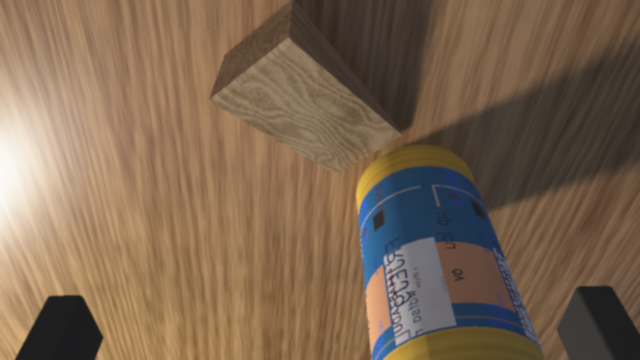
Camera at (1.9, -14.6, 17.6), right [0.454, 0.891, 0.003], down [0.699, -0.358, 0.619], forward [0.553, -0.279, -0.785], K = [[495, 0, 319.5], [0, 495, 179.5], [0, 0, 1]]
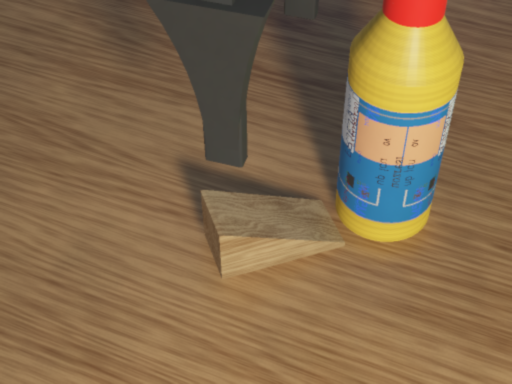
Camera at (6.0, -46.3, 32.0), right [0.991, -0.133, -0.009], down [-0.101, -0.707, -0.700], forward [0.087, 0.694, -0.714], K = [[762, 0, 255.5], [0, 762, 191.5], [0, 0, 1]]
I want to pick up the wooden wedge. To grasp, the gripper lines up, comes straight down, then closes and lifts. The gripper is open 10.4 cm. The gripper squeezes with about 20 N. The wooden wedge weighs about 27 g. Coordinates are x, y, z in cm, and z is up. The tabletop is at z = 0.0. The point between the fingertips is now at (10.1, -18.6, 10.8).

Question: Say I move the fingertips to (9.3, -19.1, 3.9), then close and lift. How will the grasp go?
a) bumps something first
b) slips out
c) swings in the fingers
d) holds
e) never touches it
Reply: e

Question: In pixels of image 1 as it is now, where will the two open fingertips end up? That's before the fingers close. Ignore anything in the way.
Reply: (140, 130) and (460, 124)

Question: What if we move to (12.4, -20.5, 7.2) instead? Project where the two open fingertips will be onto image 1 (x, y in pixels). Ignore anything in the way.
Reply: (140, 279) and (469, 273)

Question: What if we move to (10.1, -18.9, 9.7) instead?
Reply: (101, 284) and (531, 276)

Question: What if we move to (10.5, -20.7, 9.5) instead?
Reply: (60, 307) and (462, 300)

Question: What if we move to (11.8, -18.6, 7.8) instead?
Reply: (172, 260) and (533, 253)

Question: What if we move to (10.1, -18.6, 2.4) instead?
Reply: (178, 119) and (471, 113)
